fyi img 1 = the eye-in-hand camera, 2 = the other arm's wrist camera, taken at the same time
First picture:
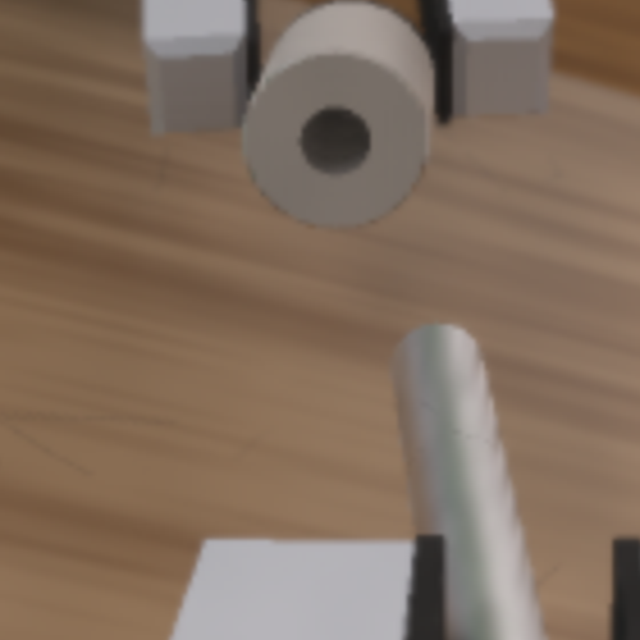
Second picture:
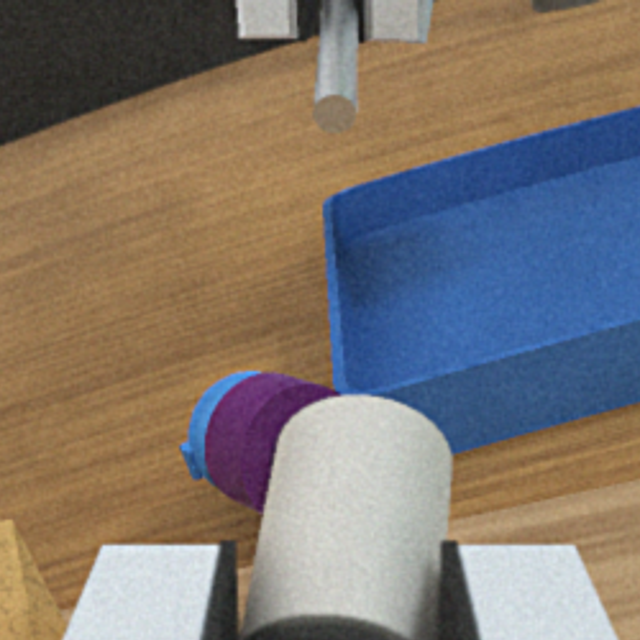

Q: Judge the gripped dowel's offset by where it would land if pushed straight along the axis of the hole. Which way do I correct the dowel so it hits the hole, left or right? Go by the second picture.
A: right
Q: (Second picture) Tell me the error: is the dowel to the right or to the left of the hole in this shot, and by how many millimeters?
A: To the left, 10.1 millimeters
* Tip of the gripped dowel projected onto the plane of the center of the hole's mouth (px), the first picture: (448, 136)
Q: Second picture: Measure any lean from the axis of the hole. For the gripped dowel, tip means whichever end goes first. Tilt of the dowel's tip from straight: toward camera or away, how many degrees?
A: Toward, 6°
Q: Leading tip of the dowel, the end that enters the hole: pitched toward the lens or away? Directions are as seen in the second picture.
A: Toward the lens
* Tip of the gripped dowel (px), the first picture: (436, 366)
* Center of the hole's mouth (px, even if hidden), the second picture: (364, 457)
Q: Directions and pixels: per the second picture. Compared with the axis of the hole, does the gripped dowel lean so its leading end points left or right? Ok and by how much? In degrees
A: Right, 4°
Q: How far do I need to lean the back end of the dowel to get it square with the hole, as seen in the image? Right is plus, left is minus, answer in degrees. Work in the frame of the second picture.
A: 4°
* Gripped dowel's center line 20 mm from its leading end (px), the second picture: (337, 59)
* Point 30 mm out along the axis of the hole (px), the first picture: (313, 227)
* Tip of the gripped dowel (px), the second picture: (334, 113)
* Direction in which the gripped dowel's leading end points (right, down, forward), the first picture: [-0.10, -0.52, 0.85]
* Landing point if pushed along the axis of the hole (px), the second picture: (260, 448)
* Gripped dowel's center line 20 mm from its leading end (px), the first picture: (463, 508)
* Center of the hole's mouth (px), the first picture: (335, 141)
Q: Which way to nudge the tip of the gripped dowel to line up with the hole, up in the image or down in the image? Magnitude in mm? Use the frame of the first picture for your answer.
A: Down, 0.4 mm
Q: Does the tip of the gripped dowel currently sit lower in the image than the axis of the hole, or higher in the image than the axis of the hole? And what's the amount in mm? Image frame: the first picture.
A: Higher, 0.4 mm
